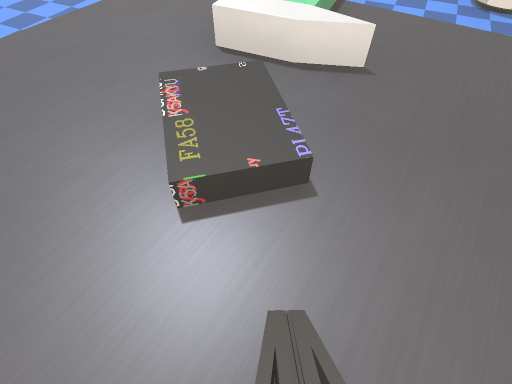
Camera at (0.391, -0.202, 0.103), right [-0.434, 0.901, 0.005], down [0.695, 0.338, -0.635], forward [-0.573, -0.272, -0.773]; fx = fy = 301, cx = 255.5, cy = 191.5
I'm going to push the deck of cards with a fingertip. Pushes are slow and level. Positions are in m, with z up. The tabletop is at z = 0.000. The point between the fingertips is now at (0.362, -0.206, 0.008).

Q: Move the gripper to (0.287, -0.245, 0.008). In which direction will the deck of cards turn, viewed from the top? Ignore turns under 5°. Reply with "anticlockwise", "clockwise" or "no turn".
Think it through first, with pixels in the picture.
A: The push goes from (285, 323) to (268, 138).
In the picture, it goes mostly up.
The center of mass is at (226, 122).
The push's line passes right of the center of mass.
Pushing up, right of the center of mass, turns it counterclockwise.
Answer: anticlockwise
